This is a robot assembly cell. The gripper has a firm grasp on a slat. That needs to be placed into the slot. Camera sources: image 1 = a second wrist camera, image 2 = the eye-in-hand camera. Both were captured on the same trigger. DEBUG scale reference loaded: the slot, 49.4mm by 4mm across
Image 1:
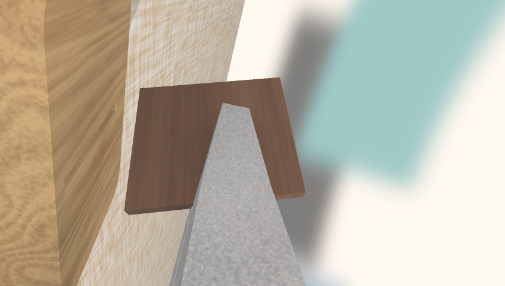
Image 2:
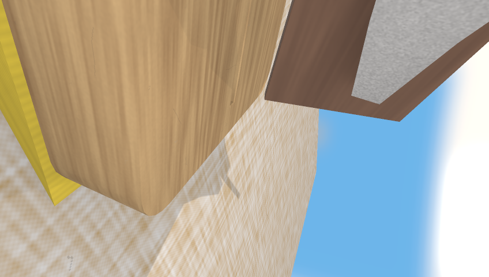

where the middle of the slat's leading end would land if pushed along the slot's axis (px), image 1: (96, 138)
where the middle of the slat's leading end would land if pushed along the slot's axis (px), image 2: (243, 37)
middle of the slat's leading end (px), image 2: (278, 48)
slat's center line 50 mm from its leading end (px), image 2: (430, 74)
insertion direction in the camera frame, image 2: [-0.92, -0.34, 0.20]
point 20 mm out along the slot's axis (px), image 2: (302, 55)
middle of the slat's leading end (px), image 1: (134, 144)
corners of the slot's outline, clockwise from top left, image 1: (116, 102), (116, 111), (65, 192), (64, 180)

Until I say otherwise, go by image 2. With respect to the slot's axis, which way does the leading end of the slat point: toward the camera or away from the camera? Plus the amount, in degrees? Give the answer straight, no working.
toward, 17.5°

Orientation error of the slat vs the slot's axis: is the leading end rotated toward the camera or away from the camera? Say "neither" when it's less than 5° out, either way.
toward
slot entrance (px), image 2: (243, 37)
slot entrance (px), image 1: (96, 138)
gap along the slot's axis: 12.1 mm

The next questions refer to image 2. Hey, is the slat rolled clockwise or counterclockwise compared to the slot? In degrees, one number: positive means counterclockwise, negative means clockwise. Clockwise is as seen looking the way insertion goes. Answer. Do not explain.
+25.0

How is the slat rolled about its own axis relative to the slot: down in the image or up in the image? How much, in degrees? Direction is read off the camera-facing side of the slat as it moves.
down, 25.0°

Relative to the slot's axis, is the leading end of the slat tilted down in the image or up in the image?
down

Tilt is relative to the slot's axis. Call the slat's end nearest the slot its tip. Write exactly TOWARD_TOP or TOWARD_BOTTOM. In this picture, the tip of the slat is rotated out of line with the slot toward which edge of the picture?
TOWARD_BOTTOM
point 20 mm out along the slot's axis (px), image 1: (158, 148)
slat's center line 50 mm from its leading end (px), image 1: (278, 131)

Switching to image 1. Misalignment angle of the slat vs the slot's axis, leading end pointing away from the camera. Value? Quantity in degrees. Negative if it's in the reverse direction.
+11.2
